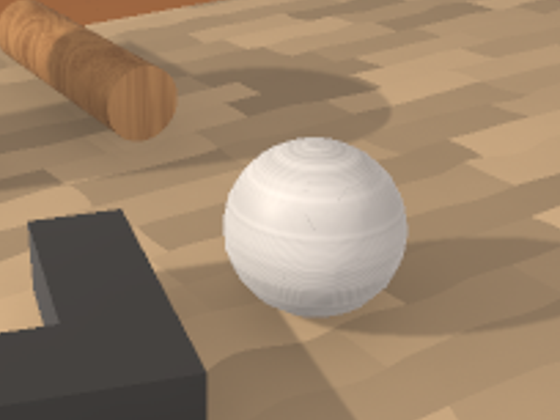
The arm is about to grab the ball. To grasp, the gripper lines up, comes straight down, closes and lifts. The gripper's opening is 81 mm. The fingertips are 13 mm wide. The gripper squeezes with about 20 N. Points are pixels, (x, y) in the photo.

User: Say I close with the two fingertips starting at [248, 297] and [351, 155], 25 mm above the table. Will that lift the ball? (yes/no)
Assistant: yes
